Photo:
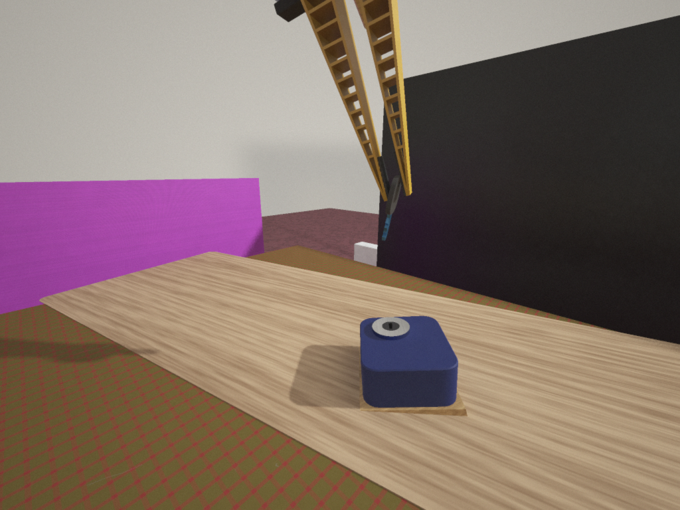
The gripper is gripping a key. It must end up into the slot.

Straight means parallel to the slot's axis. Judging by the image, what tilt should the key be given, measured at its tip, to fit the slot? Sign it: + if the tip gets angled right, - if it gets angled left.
14°
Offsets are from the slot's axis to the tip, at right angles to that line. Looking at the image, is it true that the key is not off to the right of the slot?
Yes
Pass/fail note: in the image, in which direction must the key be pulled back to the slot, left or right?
Right
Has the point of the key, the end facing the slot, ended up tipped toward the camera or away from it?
Away from it
